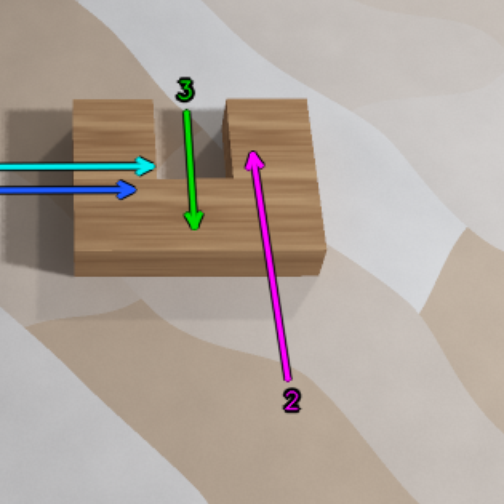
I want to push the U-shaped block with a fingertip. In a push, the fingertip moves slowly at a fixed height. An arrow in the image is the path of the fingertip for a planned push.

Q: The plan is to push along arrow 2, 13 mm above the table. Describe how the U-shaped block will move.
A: It slides, and turns counterclockwise by about 45° (seen from above).
